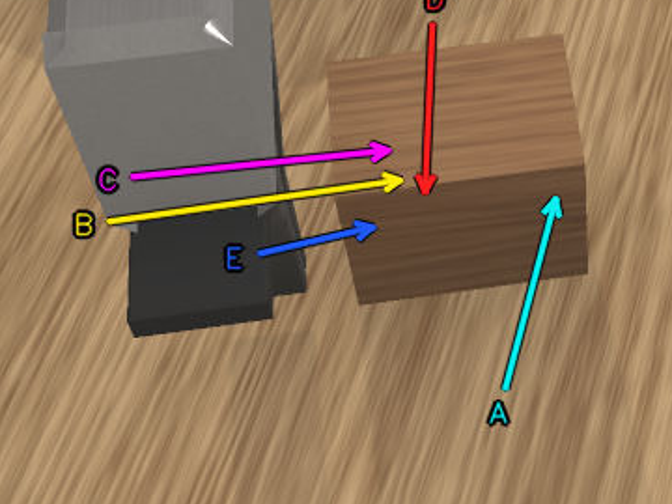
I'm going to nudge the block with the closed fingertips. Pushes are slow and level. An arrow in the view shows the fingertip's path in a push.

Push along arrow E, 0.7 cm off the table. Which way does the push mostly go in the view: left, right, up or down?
right

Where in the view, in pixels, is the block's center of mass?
[460, 170]

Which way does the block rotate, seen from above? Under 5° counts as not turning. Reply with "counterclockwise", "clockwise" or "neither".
neither
